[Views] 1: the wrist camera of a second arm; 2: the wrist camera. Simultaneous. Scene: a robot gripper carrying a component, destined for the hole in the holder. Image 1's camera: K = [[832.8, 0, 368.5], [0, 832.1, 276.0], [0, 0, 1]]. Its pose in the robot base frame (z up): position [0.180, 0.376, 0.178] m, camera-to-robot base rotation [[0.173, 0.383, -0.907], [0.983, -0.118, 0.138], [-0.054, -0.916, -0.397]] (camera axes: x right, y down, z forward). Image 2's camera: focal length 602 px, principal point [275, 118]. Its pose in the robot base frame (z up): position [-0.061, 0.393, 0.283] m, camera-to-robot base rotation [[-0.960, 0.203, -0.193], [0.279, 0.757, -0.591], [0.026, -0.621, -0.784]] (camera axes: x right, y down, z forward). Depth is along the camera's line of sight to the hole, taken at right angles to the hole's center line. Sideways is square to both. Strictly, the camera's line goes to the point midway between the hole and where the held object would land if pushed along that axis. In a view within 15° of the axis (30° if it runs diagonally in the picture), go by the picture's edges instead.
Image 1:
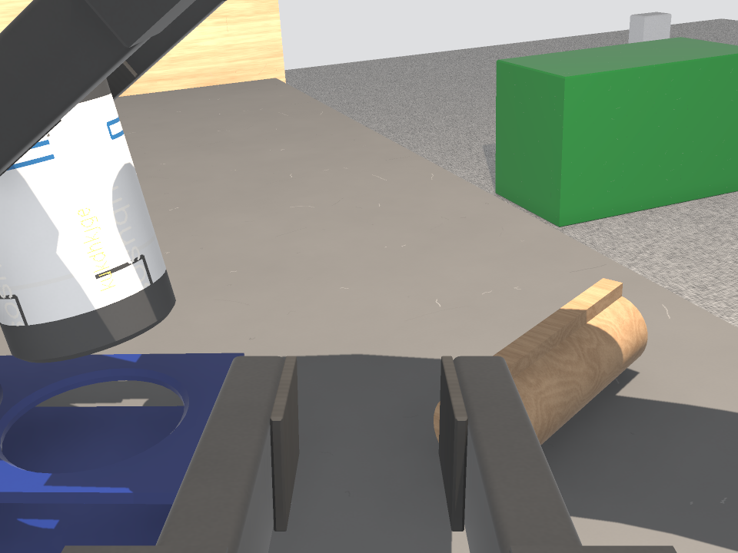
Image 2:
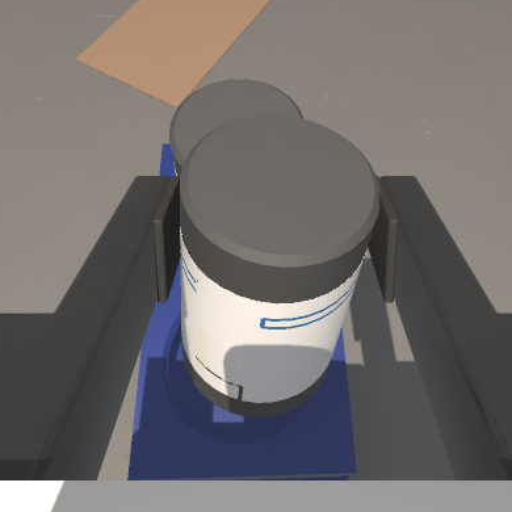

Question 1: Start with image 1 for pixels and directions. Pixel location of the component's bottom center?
[97, 328]

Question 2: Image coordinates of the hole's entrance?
[93, 415]

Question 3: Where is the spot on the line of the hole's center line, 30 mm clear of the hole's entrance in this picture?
[76, 337]

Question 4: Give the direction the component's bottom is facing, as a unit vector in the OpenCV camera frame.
[0.22, 0.93, 0.30]

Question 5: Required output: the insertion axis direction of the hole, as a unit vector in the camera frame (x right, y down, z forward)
[0.05, 0.92, 0.40]

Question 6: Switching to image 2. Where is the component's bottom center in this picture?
[256, 343]

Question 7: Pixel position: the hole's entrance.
[240, 356]

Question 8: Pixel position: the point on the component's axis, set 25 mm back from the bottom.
[262, 306]

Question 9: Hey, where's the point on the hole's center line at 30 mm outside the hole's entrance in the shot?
[239, 331]

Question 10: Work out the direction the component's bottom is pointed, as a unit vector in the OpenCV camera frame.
[-0.10, 0.74, 0.66]

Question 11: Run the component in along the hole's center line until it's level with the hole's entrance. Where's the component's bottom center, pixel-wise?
[256, 367]

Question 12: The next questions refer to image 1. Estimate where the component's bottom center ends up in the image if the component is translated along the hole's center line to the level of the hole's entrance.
[112, 405]

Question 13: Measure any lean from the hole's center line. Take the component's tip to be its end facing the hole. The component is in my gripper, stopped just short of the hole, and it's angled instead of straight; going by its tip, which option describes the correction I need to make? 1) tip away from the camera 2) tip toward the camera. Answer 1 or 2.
1

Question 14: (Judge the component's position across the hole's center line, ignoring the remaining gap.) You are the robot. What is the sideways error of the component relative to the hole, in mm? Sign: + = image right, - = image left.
+7 mm

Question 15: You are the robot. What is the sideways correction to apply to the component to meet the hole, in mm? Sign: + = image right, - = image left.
-7 mm

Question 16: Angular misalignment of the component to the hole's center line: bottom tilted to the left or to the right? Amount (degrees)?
7° right

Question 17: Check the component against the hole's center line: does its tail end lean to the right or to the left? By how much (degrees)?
7° left

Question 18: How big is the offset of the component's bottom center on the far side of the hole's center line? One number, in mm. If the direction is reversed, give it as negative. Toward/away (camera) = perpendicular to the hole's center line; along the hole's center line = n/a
4

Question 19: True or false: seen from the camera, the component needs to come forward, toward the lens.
True

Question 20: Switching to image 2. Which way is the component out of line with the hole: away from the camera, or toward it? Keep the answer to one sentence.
It is out of line toward the camera.

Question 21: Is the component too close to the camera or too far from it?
Too close
